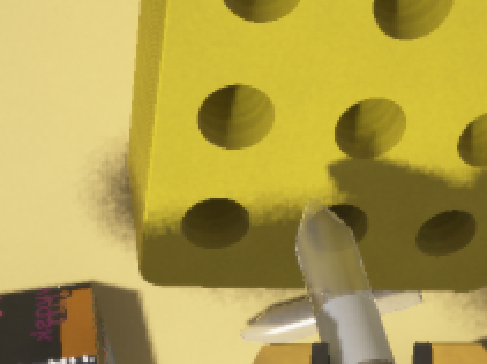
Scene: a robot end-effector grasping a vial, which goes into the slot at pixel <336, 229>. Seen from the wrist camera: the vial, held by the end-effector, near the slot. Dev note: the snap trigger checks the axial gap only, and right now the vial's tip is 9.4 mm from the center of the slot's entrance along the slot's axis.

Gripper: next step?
Tilt the vial's back end 2° toward the viewer, pivoting on its tip. Shift the vial 2.4 mm to the right and 16.1 mm away from the viewer. Then slide it straight in.
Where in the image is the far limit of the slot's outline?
(342, 250)
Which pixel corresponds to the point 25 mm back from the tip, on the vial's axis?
(354, 343)
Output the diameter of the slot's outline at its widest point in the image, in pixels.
66 px
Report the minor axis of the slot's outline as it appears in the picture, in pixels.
46 px
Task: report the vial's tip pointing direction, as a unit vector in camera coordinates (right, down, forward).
[-0.23, -0.82, 0.53]
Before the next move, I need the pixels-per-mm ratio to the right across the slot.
6.1
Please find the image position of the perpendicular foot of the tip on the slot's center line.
(348, 271)
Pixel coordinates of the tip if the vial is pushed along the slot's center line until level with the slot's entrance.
(300, 160)
